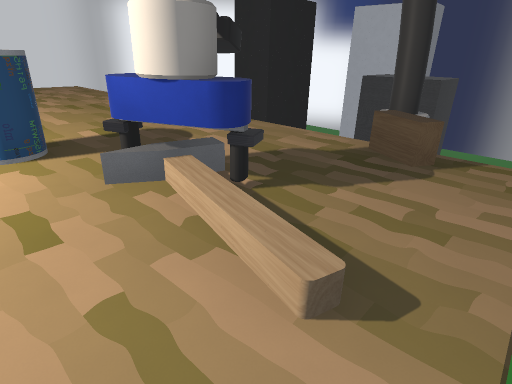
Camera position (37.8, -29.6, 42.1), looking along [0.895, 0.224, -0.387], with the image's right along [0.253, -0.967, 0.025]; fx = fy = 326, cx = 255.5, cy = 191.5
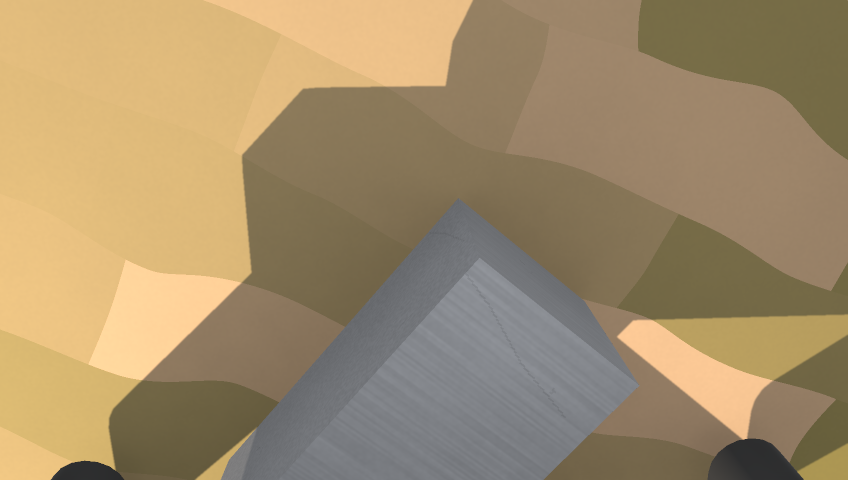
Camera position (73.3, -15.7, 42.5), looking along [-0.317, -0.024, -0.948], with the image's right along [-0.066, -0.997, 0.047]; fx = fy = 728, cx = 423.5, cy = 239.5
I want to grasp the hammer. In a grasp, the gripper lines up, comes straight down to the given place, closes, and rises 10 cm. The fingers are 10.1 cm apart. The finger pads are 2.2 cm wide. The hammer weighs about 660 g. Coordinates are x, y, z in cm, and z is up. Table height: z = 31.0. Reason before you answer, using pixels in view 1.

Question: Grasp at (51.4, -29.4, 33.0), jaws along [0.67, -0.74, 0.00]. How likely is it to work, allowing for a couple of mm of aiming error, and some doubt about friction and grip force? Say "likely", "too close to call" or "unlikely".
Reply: Open fingertips: (219, 293) and (390, 239)
Their height above the table: 2.0 cm
Way in: clear.
The fingers overlap it by 0.2 cm from their tips.
They meet a corner or a slope.
That's too steep for friction to hold.
Answer: unlikely
